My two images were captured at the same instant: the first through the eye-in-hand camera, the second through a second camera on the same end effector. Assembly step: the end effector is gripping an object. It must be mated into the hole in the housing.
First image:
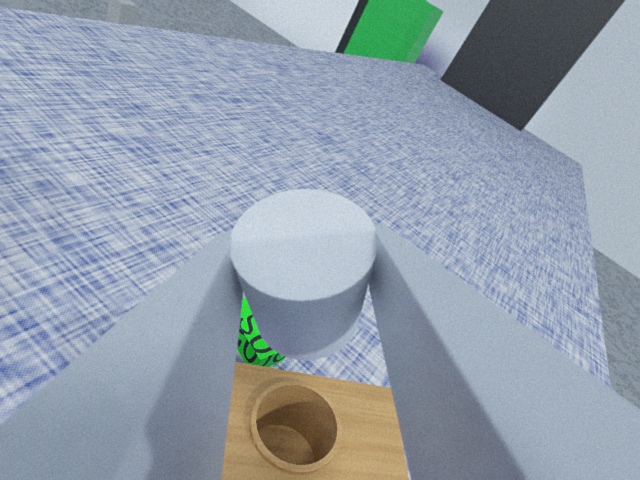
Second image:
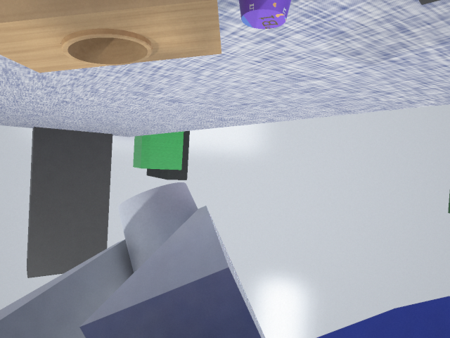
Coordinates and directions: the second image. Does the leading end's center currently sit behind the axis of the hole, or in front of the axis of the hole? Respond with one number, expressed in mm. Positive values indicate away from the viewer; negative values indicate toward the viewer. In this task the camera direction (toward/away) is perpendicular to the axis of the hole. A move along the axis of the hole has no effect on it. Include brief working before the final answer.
The second image: leading end at (153, 196), hole at (109, 52)
The first image: leading end at (307, 312), hole at (297, 421)
Let g be the gap along the axis, d the offset away from the second image's camera, and s the offset to the right in the second image
s ≈ 10.8 mm
In the second image it looks 52.1 mm out along the axis: 0.94 g + 0.33 d - 0.01 s = 52.1
In the first image it looks 24.6 mm out along the axis: 0.54 g + 0.84 d - 0.09 s = 24.6
Solving: g = 57.9 mm, d = -6.8 mm
=> -6.8
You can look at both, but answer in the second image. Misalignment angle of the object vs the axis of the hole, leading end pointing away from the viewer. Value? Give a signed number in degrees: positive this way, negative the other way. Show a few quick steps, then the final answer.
If it were straight, the object would be seen about 95° from end-on
It's seen about 79° from end-on
Its tail end leans 95 - 79 = 16° toward the viewer, so its leading end points away from the viewer
=> 16
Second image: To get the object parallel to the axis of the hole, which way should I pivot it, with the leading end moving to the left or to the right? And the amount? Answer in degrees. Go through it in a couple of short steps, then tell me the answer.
Leading end at (153, 196)
10 mm back along its center line: (161, 220)
If it were straight, that would be at (155, 222)
The difference has a component of 5.7 px to the right
At about 2.67 px/mm, that's 5.7 / 2.67 = 2.1 mm
Its tail end leans asin(2.1 / 10) = 12° that way, so its leading end points to the left
=> right, 12°
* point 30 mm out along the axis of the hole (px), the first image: (321, 371)
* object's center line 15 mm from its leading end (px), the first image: (305, 278)
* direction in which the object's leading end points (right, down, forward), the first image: [0.00, 0.66, 0.75]
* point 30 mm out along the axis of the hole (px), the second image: (117, 128)
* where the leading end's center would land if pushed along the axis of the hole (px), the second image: (137, 46)
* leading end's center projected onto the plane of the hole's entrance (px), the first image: (262, 426)
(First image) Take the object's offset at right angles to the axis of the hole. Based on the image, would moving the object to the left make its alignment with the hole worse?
Yes
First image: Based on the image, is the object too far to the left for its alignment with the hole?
Yes
